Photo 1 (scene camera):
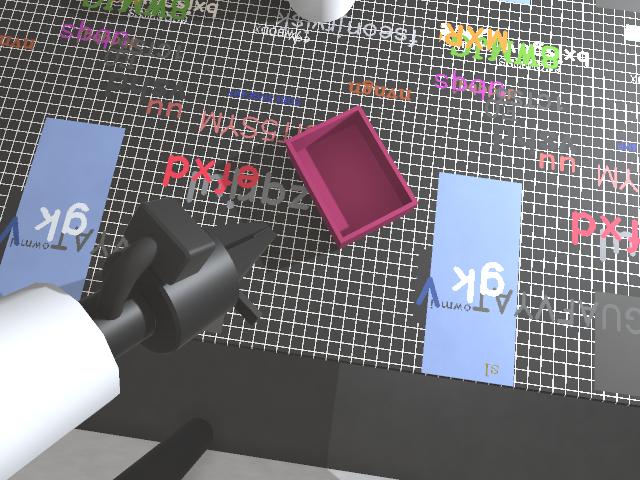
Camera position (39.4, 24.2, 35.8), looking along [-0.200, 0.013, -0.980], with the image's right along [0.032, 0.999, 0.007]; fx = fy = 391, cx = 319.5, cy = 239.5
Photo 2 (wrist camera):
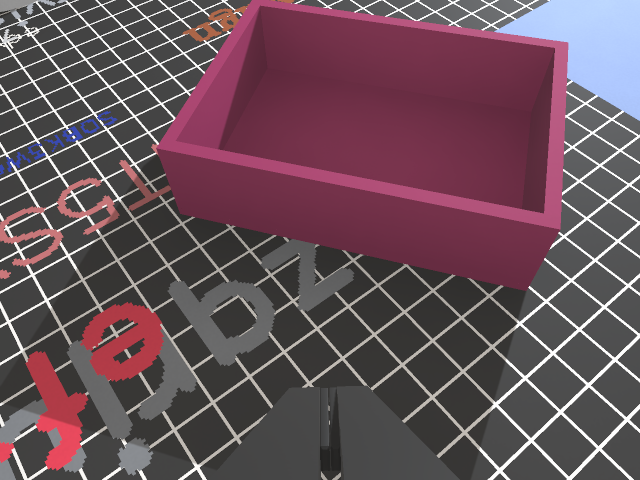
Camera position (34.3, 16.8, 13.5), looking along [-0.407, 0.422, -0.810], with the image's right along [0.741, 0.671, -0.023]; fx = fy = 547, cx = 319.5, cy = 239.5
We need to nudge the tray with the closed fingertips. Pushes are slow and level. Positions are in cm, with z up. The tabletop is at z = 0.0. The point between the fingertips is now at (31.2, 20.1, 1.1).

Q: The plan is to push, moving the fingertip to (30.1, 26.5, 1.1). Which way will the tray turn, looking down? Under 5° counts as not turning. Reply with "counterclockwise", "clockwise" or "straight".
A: counterclockwise
